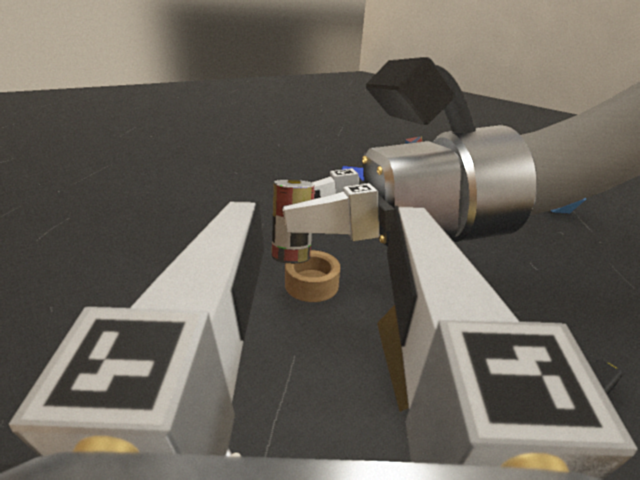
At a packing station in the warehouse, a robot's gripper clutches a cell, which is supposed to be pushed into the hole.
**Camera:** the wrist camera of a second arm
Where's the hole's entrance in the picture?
(312, 265)
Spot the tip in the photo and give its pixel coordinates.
(290, 257)
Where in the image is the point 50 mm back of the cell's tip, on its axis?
(294, 183)
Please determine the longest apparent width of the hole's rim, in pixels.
38 px
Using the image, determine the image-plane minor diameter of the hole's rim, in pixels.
21 px
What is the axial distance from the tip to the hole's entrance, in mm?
8.3 mm
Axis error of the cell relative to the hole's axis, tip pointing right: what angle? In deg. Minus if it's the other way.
-1
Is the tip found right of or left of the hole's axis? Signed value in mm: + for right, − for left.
-15.1
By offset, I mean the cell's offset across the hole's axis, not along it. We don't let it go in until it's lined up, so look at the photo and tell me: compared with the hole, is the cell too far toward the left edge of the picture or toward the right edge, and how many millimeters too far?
Toward the left edge, 15.1 mm
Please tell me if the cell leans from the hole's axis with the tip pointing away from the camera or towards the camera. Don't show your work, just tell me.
Towards
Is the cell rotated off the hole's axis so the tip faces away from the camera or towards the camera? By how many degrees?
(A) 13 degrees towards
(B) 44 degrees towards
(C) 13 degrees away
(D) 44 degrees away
A
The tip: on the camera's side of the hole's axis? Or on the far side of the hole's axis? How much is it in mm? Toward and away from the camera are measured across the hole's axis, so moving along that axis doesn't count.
Camera's side, 3.5 mm
